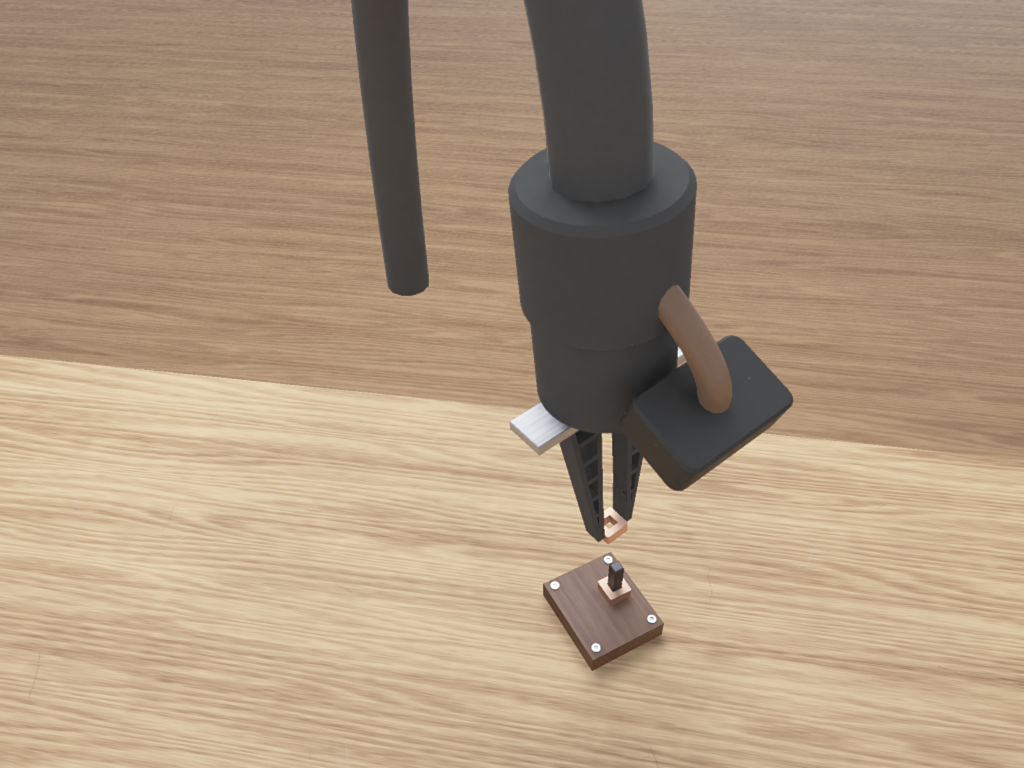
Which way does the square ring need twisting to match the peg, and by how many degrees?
Clockwise, 9°
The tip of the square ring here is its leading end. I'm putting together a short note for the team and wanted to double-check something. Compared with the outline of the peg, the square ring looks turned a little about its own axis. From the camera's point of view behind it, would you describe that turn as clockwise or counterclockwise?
Counterclockwise
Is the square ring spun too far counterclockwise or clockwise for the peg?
Counterclockwise
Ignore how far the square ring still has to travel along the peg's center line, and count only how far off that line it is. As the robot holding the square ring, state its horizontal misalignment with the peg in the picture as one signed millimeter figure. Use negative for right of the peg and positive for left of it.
+7 mm
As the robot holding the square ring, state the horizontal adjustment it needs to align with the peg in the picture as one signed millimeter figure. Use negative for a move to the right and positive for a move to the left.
-7 mm
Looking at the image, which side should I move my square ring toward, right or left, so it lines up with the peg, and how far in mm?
Right, 7 mm
